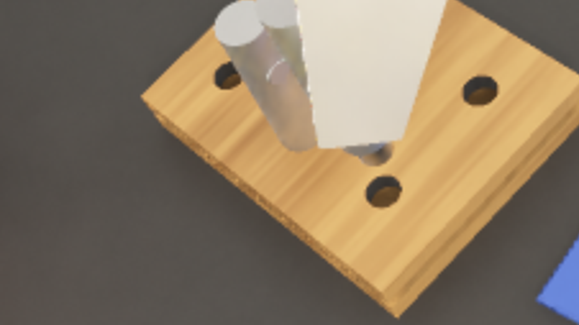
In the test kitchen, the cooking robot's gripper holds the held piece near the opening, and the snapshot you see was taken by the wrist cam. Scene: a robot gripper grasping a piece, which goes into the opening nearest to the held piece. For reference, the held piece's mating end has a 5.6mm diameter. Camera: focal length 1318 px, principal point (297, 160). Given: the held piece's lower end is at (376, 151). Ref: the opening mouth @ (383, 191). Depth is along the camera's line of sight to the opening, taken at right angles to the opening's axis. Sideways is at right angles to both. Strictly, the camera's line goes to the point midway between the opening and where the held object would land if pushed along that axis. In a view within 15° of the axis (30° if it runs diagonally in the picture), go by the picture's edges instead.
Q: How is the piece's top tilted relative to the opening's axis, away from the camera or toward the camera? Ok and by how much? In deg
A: away, 1.0°
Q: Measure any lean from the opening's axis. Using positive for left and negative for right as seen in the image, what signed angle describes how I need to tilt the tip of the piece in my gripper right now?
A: 2.3°
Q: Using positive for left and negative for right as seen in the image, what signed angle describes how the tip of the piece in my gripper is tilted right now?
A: -2.3°
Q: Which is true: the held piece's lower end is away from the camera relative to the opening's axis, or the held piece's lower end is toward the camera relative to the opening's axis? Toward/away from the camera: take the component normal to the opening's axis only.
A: toward
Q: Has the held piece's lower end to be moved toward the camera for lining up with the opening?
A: no
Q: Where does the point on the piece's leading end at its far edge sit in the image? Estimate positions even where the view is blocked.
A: (370, 138)
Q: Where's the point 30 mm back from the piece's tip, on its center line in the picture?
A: (311, 40)
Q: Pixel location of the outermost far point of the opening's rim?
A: (376, 177)
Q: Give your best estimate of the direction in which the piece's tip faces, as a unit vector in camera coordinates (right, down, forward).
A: [0.34, 0.49, 0.80]
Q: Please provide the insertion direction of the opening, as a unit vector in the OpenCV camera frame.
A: [0.30, 0.49, 0.82]
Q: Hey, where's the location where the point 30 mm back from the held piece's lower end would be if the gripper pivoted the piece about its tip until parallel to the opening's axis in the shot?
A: (320, 38)
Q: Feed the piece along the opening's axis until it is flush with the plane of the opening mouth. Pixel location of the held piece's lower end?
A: (409, 217)
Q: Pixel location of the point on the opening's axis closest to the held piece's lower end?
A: (349, 124)
